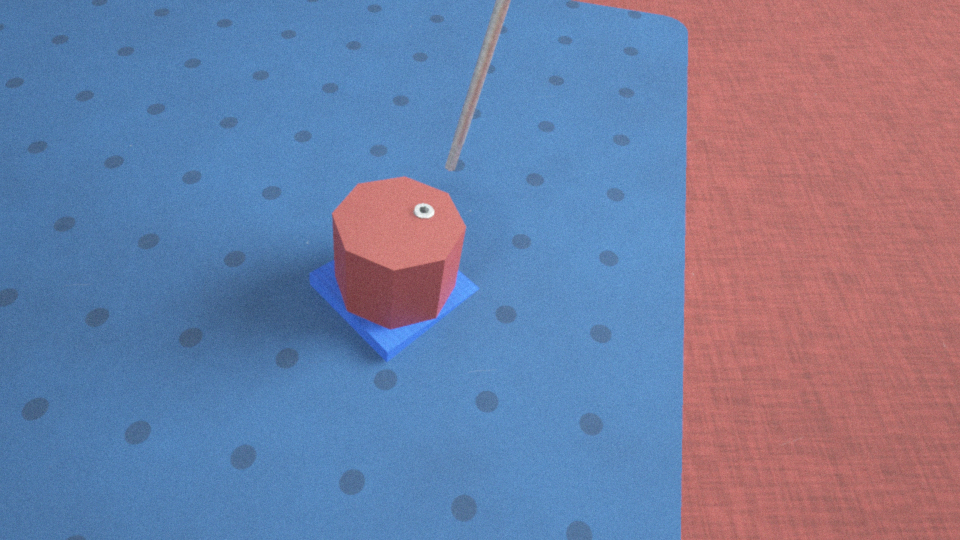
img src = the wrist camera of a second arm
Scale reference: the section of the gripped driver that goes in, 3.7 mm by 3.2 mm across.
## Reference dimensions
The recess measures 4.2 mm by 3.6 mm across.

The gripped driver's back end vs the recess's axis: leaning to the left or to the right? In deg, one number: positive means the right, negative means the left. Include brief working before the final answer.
Tip at (449, 168)
50 mm back along its center line: (498, 14)
If it were straight, that would be at (470, 18)
The difference has a component of 28.1 px to the right
At about 3.81 px/mm, that's 28.1 / 3.81 = 7.4 mm
Its back end leans asin(7.4 / 50) = 9° that way, so its tip points to the left
So: 9

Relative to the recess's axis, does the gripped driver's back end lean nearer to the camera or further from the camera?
Further

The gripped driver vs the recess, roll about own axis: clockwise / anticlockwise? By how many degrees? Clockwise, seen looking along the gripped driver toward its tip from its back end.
Unclear from this view: probably between 17° clockwise and 16° anticlockwise. I'd look again from closer, or from another side.

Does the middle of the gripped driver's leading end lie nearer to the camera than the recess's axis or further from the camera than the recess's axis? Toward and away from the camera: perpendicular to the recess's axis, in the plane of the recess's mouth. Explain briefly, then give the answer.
Tip at (449, 168), recess at (423, 209)
Gap along the axis ≈ 25.4 mm
Pushed straight in, it lands at (441, 224)
Its miss has a component of 12.4 px nearer to the camera
Scale that way ≈ 1.98 px/mm
Offset = 12.4 / 1.98 = 6.3 mm
So: Nearer

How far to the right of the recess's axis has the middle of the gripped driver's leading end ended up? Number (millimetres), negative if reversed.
6.9

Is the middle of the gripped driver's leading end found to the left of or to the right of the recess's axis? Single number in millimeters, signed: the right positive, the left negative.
6.9
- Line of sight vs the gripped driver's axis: 59°
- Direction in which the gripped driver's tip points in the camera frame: [-0.29, 0.72, 0.63]
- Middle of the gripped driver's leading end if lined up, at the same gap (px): (430, 153)
